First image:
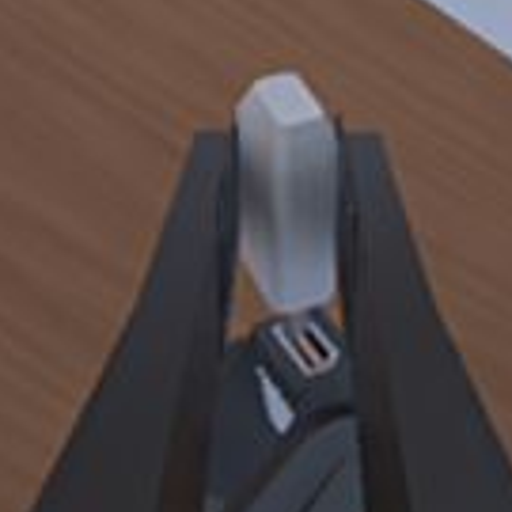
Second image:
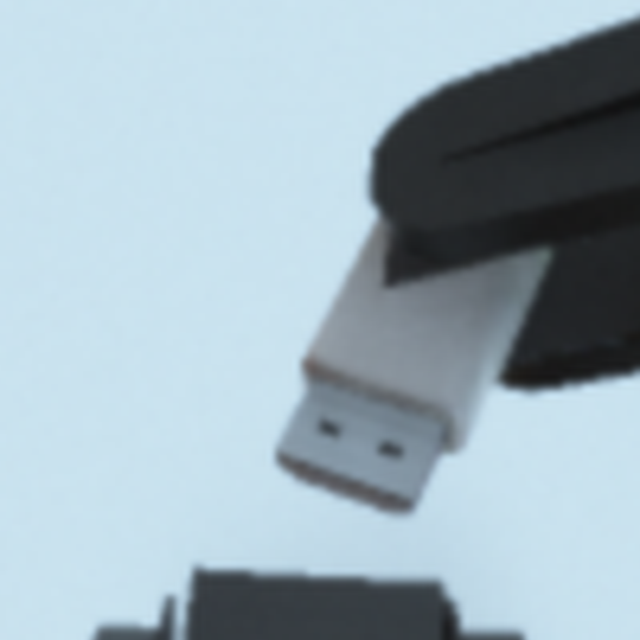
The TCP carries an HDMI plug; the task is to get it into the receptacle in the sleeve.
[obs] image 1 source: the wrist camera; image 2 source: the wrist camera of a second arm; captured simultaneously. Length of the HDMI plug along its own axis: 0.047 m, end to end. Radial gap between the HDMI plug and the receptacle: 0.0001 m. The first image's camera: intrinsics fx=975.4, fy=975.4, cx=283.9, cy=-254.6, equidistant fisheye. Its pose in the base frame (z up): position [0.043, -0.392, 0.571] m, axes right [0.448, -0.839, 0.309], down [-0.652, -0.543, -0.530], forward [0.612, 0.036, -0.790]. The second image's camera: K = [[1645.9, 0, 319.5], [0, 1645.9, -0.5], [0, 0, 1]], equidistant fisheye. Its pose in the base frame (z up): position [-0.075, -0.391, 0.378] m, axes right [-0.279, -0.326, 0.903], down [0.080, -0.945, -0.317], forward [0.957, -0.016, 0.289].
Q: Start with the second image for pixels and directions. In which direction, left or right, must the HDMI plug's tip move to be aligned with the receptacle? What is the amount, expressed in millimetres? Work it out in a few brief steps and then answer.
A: Leading end at [342, 488], receptacle at [324, 601]
Gap along the axis ≈ 10.4 mm
Pushed straight in, it lands at [332, 591]
Its miss has a component of 7.2 px right
Scale that way ≈ 11.06 px/mm
Offset = 7.2 / 11.06 = 0.7 mm
Final answer: 0.7 mm left
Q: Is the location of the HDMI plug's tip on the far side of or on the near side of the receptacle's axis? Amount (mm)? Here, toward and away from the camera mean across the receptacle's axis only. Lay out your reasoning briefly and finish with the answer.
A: The second image: leading end at [342, 488], receptacle at [324, 601]
The first image: leading end at [285, 306], receptacle at [306, 344]
Let g be the gap along the axis, d the offset away from the second image's camera, and s the offset to the right in the second image
s ≈ 0.7 mm
In the second image it looks 10.8 mm out along the axis: 0.93 g - 0.36 d = 10.8
In the first image it looks -2.4 mm across the axis (right is positive): 0.92 d + 0.4 s = -2.4
Solving: g = 10.5 mm, d = -2.9 mm
Final answer: 2.9 mm to the near side
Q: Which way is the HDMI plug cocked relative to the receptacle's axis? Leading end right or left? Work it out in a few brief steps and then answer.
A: Leading end at [342, 488]
20 mm back along its center line: [424, 321]
If it were straight, that would be at [360, 307]
The difference has a component of 64.4 px right
At about 10.09 px/mm, that's 64.4 / 10.09 = 6.4 mm
Its tail end leans asin(6.4 / 20) = 19° that way, so its leading end points left
Final answer: left
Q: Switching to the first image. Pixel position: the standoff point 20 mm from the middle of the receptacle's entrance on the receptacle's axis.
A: [290, 253]
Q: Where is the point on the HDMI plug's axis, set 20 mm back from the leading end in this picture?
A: [286, 229]
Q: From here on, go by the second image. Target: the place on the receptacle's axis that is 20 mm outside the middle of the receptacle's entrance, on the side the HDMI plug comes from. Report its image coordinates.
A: [343, 412]
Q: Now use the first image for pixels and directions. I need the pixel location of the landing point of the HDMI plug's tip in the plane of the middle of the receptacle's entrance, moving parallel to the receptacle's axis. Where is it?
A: [294, 352]
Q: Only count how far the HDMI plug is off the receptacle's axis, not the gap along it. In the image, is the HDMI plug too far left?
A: Yes
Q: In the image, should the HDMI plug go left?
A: No
